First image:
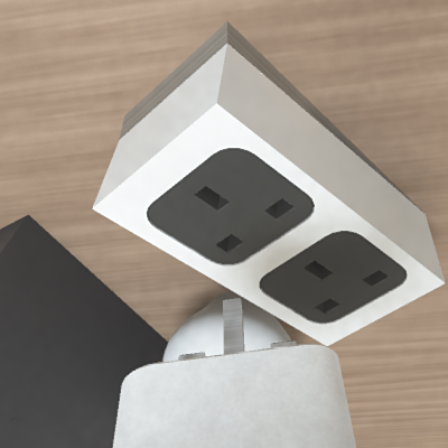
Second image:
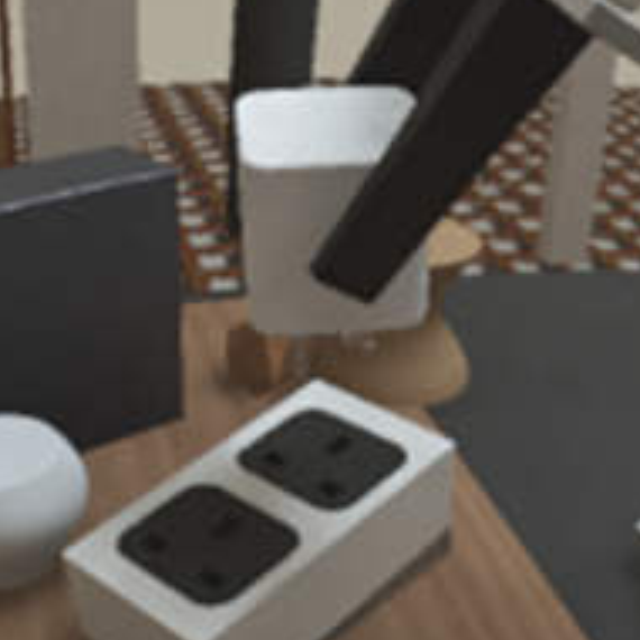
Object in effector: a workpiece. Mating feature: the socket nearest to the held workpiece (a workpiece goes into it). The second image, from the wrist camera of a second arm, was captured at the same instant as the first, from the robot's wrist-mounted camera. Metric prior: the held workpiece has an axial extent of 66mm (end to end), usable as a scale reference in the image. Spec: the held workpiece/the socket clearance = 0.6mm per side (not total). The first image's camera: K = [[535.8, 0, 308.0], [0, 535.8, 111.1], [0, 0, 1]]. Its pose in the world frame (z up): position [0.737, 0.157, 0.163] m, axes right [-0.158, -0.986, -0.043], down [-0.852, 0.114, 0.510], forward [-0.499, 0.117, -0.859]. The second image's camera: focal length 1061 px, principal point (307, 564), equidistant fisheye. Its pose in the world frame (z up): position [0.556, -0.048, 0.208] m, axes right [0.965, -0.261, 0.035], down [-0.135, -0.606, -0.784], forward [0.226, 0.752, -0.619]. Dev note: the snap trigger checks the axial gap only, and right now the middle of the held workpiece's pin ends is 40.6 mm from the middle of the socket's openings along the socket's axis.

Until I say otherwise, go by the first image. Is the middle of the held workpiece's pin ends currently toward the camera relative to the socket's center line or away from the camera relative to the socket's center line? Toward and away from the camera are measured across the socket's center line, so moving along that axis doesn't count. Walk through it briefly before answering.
The first image: tip at (235, 328), socket at (230, 212)
The second image: tip at (331, 345), socket at (321, 456)
Let g be the gap along the axis, d the offset away from the first image's camera, and s the offset to the right in the first image
s ≈ 4.1 mm
In the first image it looks 26.6 mm out along the axis: 0.73 g + 0.69 d - 0.01 s = 26.6
In the second image it looks 4.0 mm across the axis (right is positive): -1.0 d - 0.05 s = 4.0
Solving: g = 40.5 mm, d = -4.2 mm
Final answer: Toward

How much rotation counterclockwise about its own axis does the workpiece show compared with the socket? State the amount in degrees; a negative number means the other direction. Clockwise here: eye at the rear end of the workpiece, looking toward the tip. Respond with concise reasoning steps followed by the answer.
Across its tip, its midline runs from (174, 335) to (295, 320)
Matched to the socket, that would run from (195, 356) to (278, 297)
So it's rolled about 43° clockwise
Final answer: -43

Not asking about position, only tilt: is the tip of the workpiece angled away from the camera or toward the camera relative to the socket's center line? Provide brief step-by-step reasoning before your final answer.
If it were straight, the workpiece would be seen about 58° from end-on
It's seen about 56° from end-on
Its rear end leans 58 - 56 = 2° toward the camera, so its tip points away from the camera
Final answer: Away

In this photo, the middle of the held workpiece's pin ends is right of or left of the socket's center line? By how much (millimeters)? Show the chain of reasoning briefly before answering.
Tip at (235, 328), socket at (230, 212)
Gap along the axis ≈ 40.6 mm
Pushed straight in, it lands at (245, 203)
Its miss has a component of 13.9 px right
Scale that way ≈ 3.37 px/mm
Offset = 13.9 / 3.37 = 4.1 mm
Final answer: Right, 4.1 mm

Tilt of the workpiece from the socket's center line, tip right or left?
Left

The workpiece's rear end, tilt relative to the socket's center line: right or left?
Right
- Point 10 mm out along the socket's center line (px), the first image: (227, 237)
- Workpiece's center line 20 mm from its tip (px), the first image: (238, 415)
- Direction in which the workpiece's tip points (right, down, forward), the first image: [-0.14, -0.56, 0.81]
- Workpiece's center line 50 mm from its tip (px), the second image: (331, 180)
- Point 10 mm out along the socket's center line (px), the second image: (320, 428)
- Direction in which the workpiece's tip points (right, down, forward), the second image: [0.01, 0.65, 0.76]
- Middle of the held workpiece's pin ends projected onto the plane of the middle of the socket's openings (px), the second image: (336, 465)

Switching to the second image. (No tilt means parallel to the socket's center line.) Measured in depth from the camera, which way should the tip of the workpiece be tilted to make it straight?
Toward the camera

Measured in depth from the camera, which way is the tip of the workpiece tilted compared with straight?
Away from the camera
